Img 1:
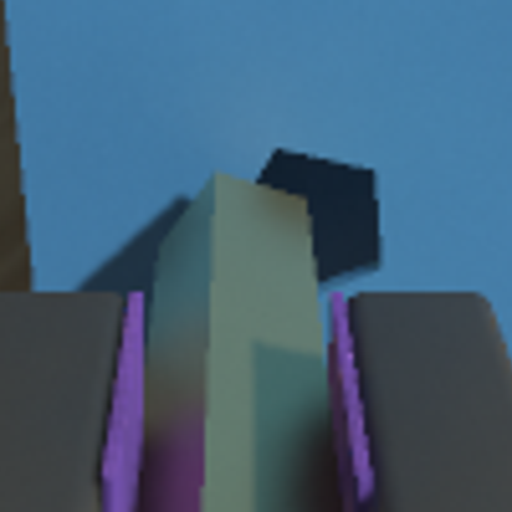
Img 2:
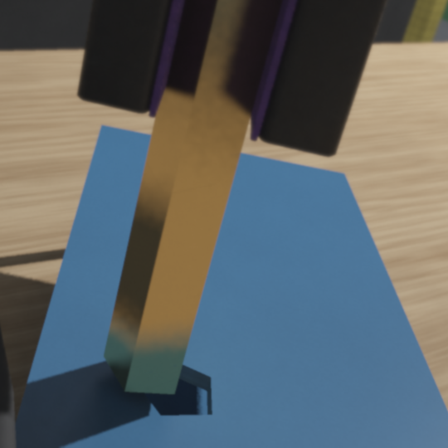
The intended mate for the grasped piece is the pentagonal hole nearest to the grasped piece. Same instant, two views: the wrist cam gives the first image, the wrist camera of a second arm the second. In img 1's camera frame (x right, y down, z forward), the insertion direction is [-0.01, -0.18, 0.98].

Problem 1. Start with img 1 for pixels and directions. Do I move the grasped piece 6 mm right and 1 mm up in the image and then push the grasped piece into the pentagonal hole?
No. Turn the grasped piece 5° counterclockwise, as seen from its back end. Then make that move, and guide it straight in.
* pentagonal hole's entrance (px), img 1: (309, 225)
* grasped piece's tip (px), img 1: (240, 245)
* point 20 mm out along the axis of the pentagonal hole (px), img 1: (317, 290)
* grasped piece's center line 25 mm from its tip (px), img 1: (241, 332)
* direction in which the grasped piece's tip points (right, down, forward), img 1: [-0.01, -0.18, 0.98]
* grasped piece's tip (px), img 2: (143, 367)
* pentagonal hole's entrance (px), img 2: (175, 387)
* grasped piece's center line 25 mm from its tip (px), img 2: (174, 243)
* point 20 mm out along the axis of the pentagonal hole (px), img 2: (202, 292)
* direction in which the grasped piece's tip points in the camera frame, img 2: [-0.15, 0.90, 0.41]
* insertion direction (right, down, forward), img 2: [-0.15, 0.90, 0.41]
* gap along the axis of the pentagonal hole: 3 mm
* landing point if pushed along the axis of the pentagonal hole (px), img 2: (140, 381)
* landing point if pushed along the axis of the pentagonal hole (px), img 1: (240, 236)
